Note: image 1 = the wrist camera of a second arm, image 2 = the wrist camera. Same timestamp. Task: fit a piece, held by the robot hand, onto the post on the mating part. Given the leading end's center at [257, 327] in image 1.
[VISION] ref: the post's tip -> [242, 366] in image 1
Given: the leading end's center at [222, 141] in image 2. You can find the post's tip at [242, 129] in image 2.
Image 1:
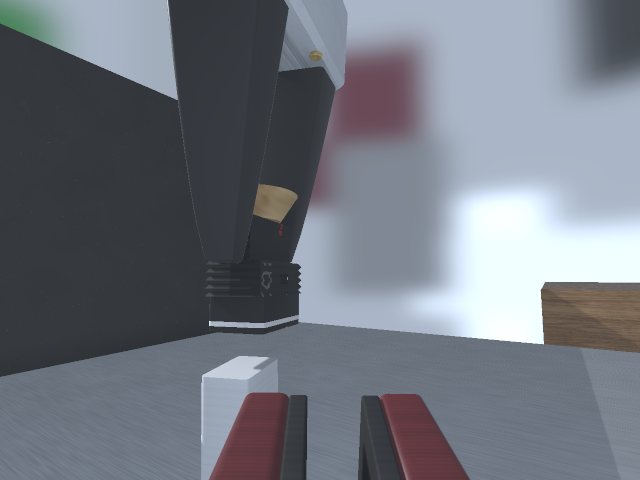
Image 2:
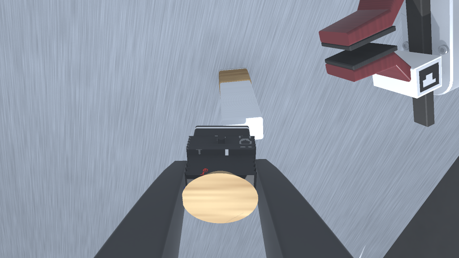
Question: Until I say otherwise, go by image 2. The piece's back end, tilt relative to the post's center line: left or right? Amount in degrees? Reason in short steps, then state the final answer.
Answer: Leading end at [222, 141]
30 mm back along its center line: [220, 175]
If it were straight, that would be at [223, 175]
The difference has a component of 2.7 px left
At about 2.21 px/mm, that's 2.7 / 2.21 = 1.2 mm
Its back end leans asin(1.2 / 30) = 2° that way, so its leading end points right
So: Left, 2°
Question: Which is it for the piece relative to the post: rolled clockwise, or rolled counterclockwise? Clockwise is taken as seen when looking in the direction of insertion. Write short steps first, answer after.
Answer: Across its leading end, its midline runs from [196, 141] to [248, 141]
Matched to the post, that would run from [196, 142] to [248, 139]
So it's rolled about 5° clockwise
So: Clockwise
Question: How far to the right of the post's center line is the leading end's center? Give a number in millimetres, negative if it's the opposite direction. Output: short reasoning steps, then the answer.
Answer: Leading end at [222, 141], post at [242, 129]
Gap along the axis ≈ 9.6 mm
Pushed straight on, it lands at [222, 132]
Its miss has a component of 20.8 px left
Scale that way ≈ 1.74 px/mm
Offset = 20.8 / 1.74 = 12.0 mm
So: -12.0
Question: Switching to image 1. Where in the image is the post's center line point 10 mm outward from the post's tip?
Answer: [242, 332]
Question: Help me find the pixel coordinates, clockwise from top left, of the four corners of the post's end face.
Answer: [199, 376], [239, 355], [278, 357], [247, 379]
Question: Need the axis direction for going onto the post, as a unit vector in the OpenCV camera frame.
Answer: [0.01, 1.00, -0.07]
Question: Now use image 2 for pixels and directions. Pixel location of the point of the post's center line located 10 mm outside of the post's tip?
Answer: [244, 138]
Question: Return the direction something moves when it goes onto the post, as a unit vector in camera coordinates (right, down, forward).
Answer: [-0.04, -0.46, 0.89]
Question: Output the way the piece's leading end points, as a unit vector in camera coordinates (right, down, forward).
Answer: [0.00, -0.47, 0.89]
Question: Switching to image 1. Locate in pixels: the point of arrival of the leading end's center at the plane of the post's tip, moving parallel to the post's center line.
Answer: [257, 356]
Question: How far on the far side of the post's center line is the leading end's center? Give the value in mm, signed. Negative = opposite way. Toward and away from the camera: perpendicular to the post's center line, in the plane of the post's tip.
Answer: 11.1
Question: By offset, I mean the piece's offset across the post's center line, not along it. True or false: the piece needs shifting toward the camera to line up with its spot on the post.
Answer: True
